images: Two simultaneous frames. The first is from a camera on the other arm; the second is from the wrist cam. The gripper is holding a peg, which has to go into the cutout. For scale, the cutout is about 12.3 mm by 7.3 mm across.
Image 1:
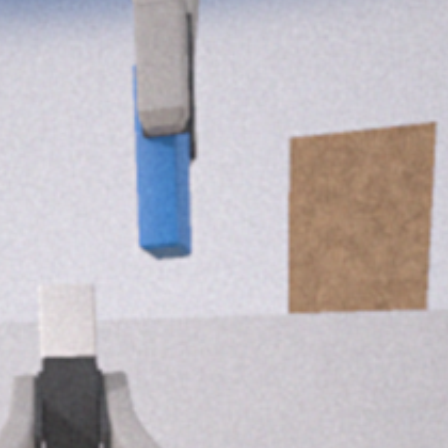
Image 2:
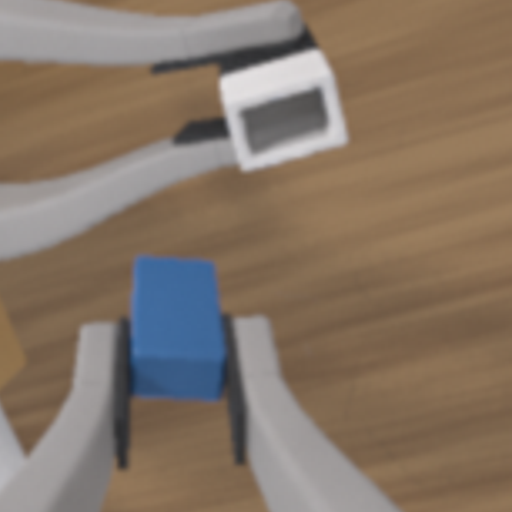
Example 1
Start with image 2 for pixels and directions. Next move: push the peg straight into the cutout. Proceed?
No. Twist the peg 21.2 degrees counterclockwise, as seen from its tail end. Shift the peg 19.1 mm right and 20.7 mm toward the camera. Then push it straight in.
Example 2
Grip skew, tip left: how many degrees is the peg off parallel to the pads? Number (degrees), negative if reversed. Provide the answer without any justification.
0.0
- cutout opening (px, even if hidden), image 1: [66, 288]
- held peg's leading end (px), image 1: [166, 253]
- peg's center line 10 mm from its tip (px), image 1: [164, 195]
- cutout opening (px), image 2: [286, 123]
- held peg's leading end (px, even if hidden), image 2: [173, 277]
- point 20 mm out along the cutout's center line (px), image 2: [300, 168]
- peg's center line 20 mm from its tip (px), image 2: [176, 338]
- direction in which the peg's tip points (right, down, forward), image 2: [-0.05, -0.48, 0.88]
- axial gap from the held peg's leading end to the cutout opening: 2.9 mm
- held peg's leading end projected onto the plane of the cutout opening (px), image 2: [173, 270]
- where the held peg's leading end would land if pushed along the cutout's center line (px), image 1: [167, 270]
